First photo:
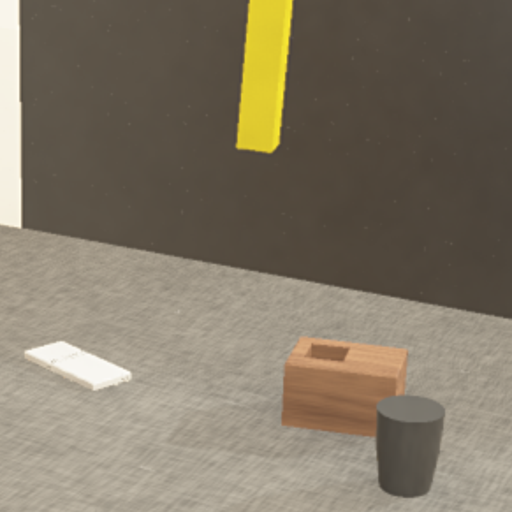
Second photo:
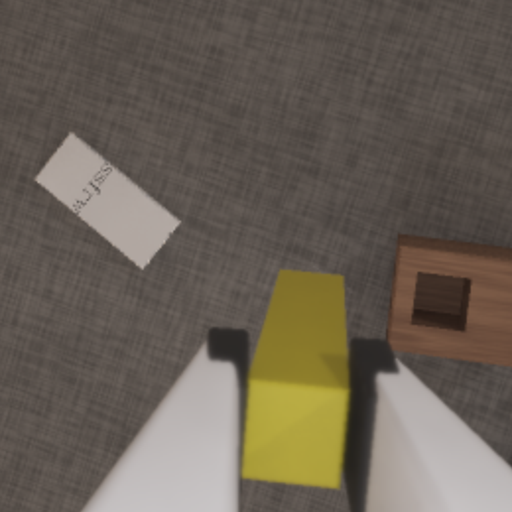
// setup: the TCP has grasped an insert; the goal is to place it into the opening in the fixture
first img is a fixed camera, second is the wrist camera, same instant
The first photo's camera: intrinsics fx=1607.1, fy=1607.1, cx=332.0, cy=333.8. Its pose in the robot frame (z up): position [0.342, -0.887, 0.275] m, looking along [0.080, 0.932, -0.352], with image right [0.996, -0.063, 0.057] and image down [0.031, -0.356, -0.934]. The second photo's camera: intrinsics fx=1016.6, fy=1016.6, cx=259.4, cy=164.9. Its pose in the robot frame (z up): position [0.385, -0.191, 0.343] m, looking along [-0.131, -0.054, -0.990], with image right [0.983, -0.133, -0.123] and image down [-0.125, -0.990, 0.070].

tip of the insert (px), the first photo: (257, 146)
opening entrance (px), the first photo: (327, 352)
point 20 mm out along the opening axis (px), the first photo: (330, 307)
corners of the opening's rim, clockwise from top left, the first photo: (311, 343), (350, 347), (343, 361), (304, 357)
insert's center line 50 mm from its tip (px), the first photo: (268, 26)
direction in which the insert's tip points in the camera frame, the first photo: [-0.11, 0.93, 0.36]
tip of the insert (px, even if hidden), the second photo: (308, 303)
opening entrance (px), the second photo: (441, 301)
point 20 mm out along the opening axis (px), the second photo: (444, 315)
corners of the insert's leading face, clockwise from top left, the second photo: (281, 270), (341, 276), (335, 335), (276, 329)
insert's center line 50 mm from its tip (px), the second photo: (302, 361)
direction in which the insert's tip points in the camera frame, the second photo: [0.07, -0.08, 0.99]
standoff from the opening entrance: 82.6 mm
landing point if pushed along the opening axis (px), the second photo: (328, 249)
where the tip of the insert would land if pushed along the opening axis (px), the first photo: (249, 333)

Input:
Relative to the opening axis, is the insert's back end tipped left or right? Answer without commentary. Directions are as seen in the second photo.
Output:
right

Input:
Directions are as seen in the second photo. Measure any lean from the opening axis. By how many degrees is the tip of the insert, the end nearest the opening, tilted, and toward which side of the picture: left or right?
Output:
3° to the left

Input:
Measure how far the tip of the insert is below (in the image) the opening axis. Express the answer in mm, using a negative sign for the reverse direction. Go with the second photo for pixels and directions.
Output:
-15.7

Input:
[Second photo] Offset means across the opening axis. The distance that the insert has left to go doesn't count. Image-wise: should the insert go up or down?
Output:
Down
